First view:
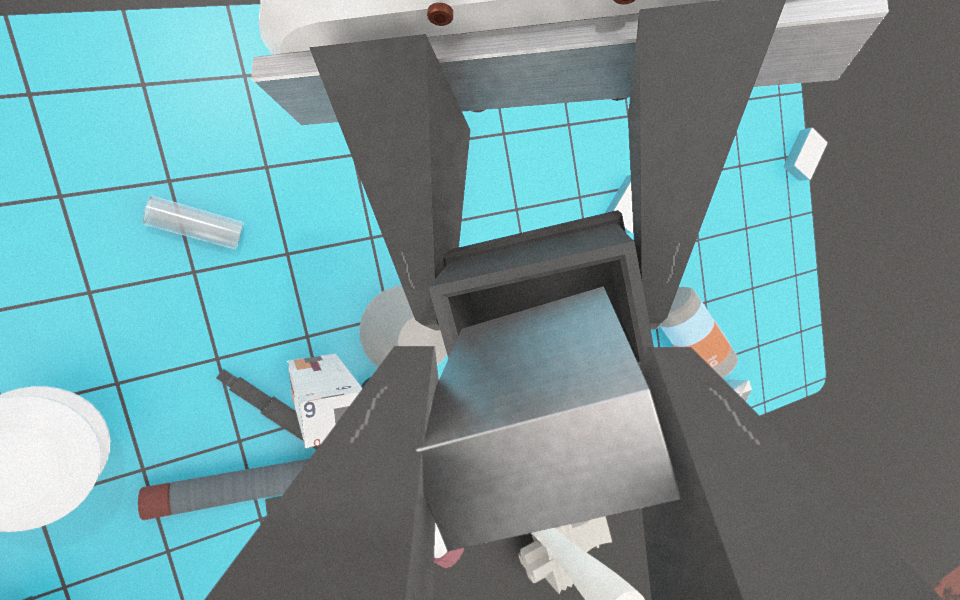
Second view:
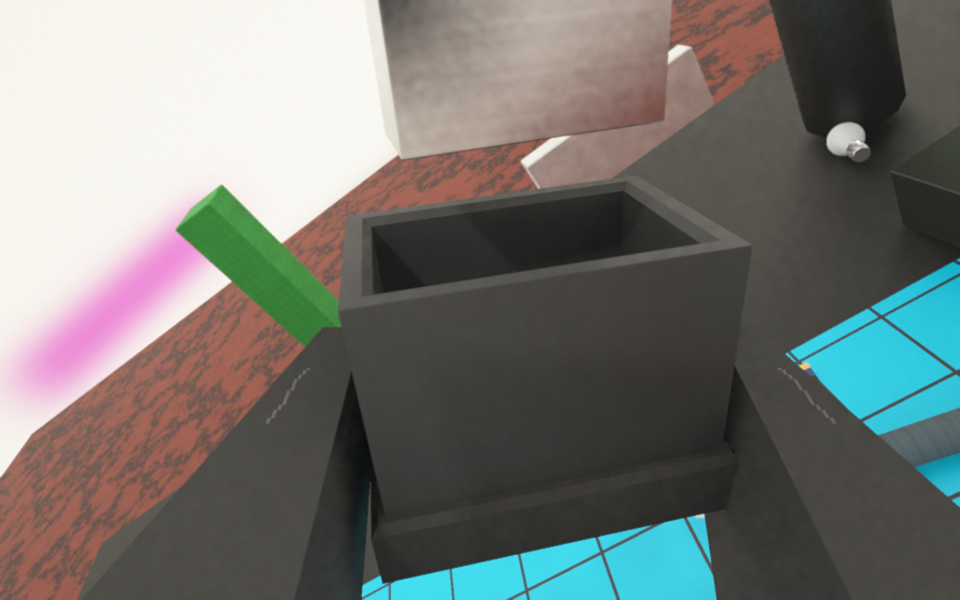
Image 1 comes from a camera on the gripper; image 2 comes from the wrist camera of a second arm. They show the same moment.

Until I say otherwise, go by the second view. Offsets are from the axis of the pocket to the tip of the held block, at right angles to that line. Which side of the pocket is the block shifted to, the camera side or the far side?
The camera side, 2 mm.
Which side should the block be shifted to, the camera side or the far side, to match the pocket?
The far side, 2 mm.
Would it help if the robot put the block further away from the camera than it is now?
Yes
